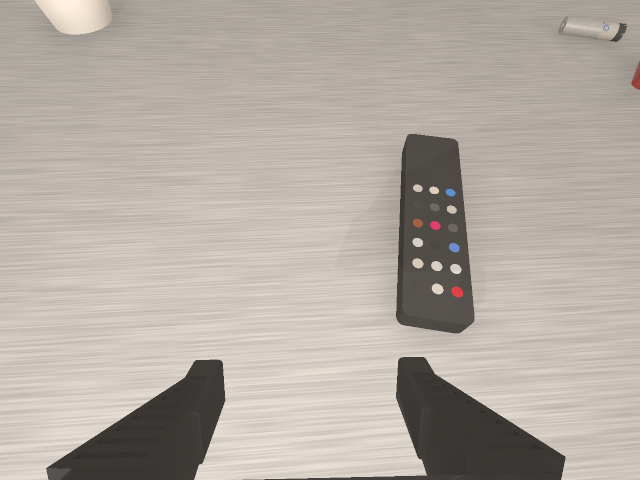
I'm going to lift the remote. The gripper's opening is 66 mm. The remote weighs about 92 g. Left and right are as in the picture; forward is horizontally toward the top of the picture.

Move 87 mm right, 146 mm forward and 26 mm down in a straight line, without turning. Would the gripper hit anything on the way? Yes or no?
No
